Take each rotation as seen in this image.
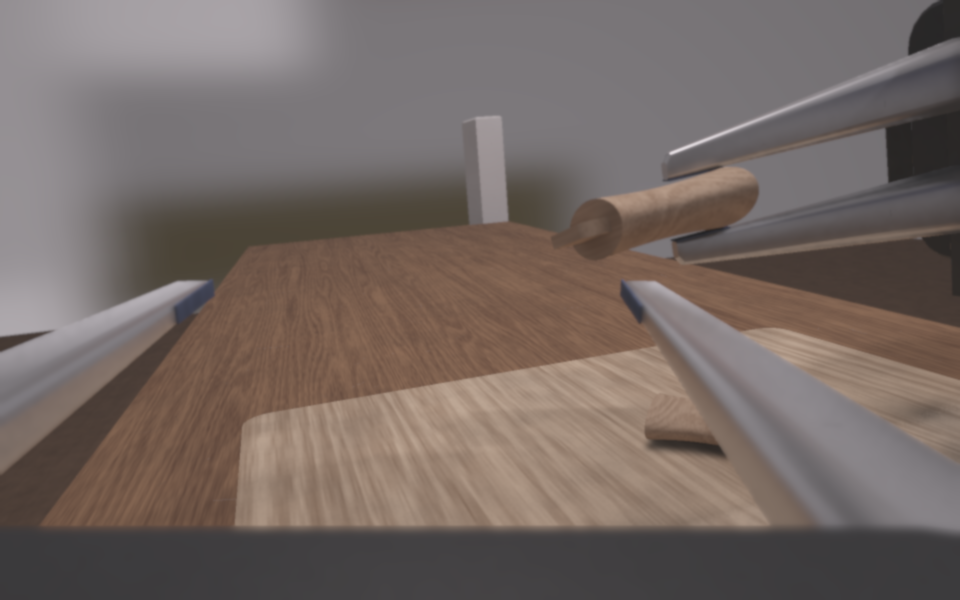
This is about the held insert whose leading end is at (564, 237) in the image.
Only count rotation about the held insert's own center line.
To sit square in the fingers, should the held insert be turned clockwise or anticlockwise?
Clockwise

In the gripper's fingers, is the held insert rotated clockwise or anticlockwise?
Anticlockwise
